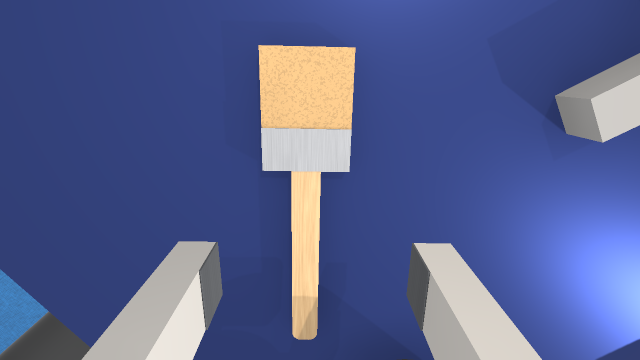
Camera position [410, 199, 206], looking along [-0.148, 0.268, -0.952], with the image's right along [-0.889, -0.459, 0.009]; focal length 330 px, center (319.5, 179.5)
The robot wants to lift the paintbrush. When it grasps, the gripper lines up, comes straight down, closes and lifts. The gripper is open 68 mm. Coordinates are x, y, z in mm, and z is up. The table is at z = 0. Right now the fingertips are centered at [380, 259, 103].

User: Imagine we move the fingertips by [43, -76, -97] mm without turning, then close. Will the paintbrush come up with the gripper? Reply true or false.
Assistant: true
